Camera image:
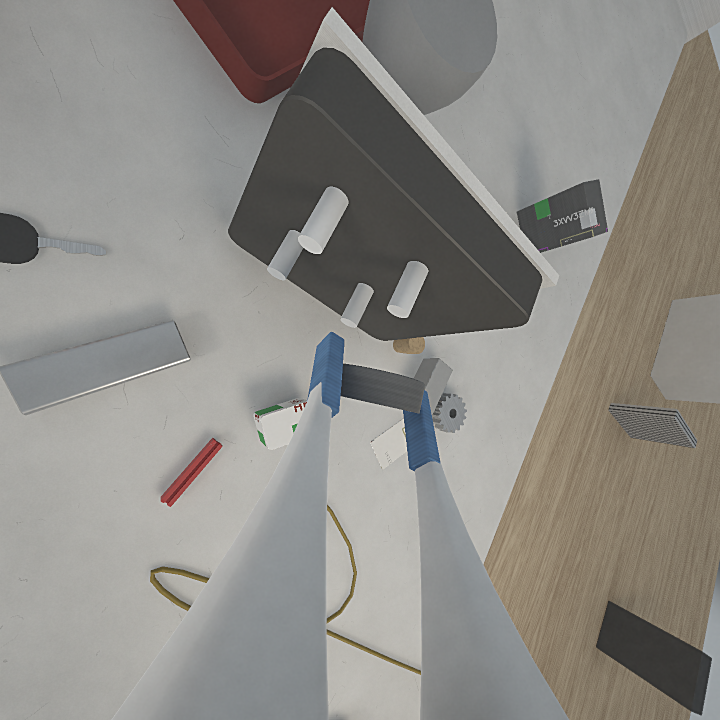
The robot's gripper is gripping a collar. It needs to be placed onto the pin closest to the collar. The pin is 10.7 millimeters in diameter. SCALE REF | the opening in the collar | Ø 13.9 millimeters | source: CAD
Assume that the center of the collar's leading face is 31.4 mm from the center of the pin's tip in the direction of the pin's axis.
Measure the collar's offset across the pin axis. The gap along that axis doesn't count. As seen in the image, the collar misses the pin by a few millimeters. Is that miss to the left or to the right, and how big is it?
To the right, 3.1 mm
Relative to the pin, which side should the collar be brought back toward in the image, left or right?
Left
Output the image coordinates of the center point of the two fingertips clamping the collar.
(375, 370)
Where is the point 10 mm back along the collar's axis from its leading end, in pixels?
(371, 396)
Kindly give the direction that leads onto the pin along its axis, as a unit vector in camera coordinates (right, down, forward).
[0.41, -0.88, 0.23]
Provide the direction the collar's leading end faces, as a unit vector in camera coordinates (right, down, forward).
[0.21, -0.97, 0.11]
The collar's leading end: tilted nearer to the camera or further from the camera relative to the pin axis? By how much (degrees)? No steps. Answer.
nearer, 8°
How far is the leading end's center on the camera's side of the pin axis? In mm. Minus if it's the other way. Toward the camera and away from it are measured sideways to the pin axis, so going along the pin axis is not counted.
0.8
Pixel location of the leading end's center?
(376, 374)
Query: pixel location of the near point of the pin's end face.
(399, 307)
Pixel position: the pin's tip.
(397, 311)
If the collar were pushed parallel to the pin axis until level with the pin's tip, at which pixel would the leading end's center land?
(404, 313)
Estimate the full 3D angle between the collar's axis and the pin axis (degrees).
14°
